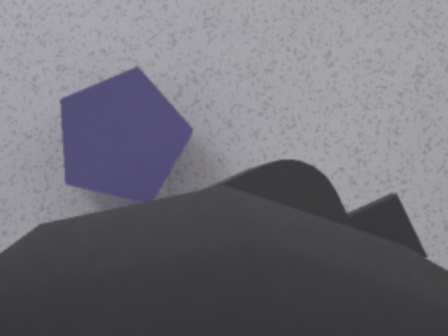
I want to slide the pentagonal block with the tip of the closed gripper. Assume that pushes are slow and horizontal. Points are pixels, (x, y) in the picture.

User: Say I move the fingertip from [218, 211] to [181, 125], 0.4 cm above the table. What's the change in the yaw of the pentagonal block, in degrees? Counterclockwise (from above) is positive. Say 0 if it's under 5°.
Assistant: 29
